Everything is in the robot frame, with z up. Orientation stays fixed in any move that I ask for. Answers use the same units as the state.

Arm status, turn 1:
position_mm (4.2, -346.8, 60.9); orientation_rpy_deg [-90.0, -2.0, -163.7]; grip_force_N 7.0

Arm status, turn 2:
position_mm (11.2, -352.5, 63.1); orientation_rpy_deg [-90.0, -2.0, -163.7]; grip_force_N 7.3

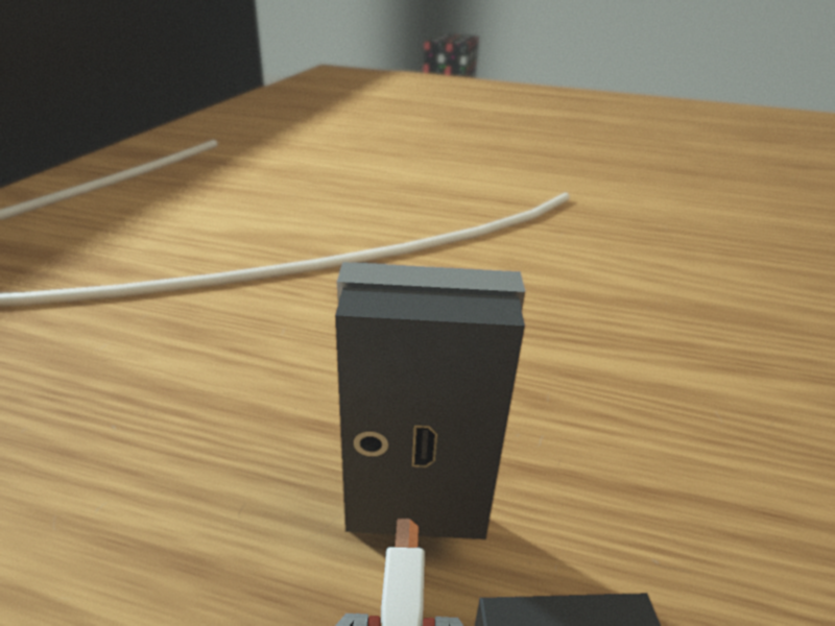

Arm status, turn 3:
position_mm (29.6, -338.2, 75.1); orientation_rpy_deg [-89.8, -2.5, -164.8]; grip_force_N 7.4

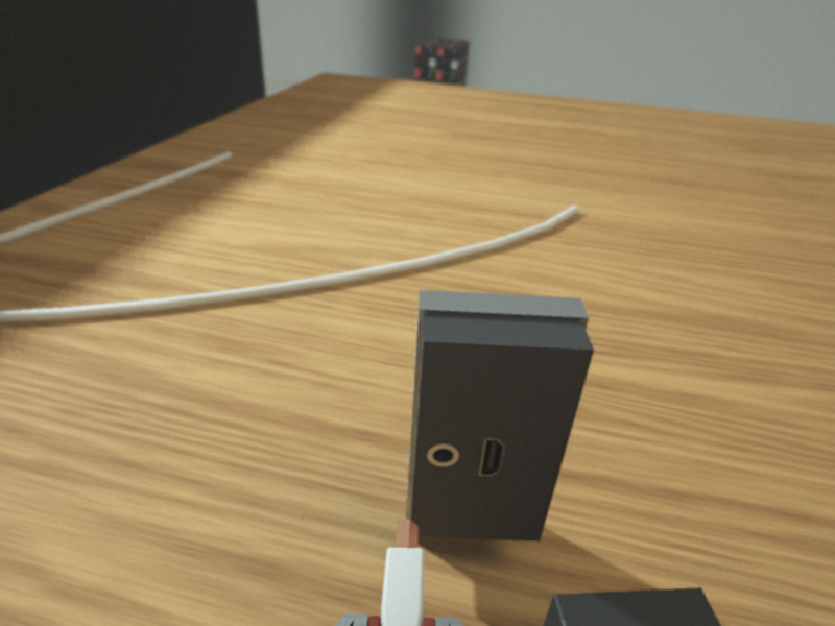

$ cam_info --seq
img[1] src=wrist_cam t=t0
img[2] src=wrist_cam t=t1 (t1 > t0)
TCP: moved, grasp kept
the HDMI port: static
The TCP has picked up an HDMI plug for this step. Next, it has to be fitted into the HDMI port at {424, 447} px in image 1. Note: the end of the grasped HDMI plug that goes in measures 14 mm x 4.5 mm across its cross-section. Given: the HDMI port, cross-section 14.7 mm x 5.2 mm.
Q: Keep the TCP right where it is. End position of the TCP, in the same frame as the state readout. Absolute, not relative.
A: (29.6, -338.2, 75.1)
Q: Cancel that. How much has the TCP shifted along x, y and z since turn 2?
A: (18.4, 14.3, 12.0)
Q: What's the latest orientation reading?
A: [-89.8, -2.5, -164.8]
